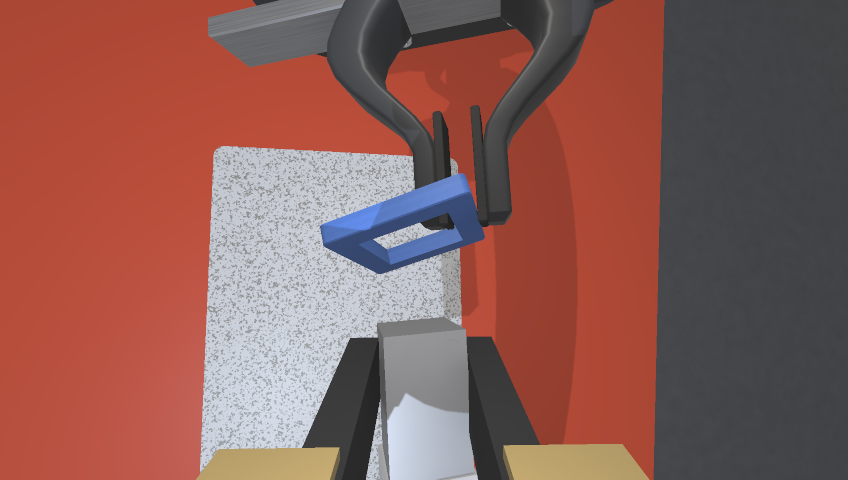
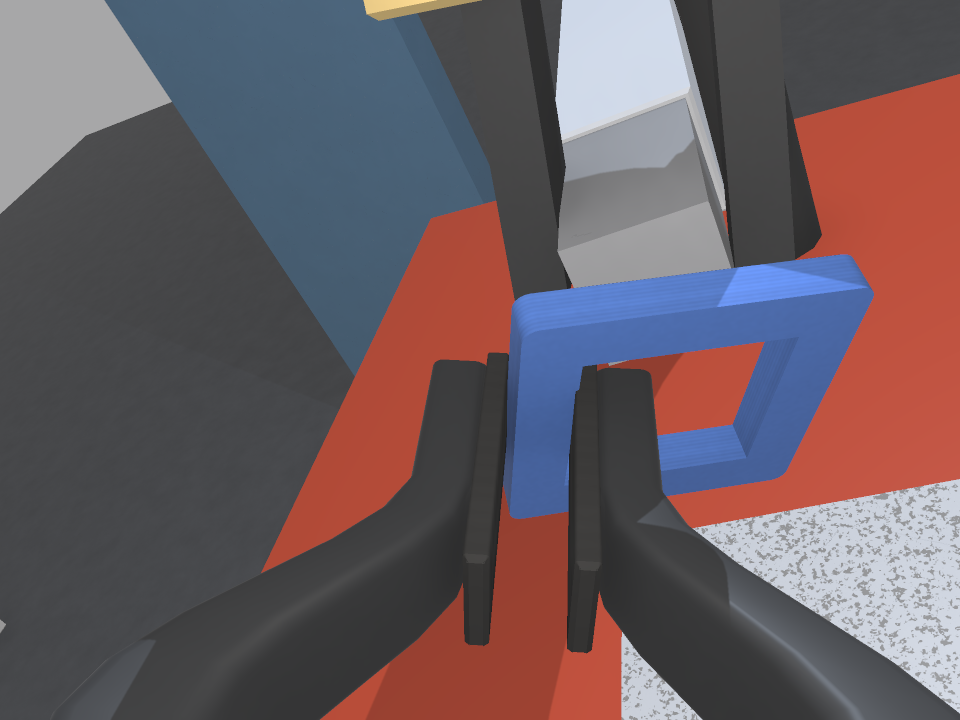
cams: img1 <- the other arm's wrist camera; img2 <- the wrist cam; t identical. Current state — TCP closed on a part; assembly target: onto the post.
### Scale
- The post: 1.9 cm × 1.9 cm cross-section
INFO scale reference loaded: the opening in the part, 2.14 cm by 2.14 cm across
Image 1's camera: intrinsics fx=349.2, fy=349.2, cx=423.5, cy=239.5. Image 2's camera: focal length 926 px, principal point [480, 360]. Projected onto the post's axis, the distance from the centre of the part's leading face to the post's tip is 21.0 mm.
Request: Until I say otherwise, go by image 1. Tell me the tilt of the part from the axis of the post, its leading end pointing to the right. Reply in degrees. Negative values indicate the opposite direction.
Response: 11
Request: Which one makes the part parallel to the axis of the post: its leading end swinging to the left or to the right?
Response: Left
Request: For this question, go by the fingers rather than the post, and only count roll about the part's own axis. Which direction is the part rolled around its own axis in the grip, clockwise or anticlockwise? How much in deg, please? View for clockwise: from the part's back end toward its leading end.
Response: 2° clockwise
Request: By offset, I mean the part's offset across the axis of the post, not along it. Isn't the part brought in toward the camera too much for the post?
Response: Yes
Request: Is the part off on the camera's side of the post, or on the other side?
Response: the camera's side
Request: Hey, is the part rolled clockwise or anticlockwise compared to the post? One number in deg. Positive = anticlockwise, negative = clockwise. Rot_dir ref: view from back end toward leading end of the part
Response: -24
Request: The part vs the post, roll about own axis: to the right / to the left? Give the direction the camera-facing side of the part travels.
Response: Left
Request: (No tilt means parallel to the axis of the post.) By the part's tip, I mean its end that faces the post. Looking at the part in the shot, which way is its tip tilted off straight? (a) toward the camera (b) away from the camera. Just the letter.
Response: a
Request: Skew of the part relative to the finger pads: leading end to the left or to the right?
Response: Right
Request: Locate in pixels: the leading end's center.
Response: [415, 242]
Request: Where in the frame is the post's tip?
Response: [417, 325]
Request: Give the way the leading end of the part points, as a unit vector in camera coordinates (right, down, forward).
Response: [0.26, 0.90, -0.34]
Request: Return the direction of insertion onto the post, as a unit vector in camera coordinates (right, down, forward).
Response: [0.05, 1.00, -0.06]
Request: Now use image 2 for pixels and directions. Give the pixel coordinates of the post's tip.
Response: [655, 289]
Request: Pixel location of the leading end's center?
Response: [659, 381]
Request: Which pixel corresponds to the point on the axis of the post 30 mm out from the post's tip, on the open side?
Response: [673, 450]
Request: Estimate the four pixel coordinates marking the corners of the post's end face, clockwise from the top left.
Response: [557, 251], [708, 200], [750, 325], [609, 365]
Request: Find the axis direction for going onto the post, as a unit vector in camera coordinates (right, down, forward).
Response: [0.09, -0.60, 0.79]
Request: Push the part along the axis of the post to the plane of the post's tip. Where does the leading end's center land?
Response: [648, 277]
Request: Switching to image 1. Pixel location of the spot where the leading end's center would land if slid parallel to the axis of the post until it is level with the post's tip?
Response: [420, 327]
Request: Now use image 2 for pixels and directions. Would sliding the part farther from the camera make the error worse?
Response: No
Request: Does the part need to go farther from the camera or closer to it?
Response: Farther from the camera, by 2 mm.
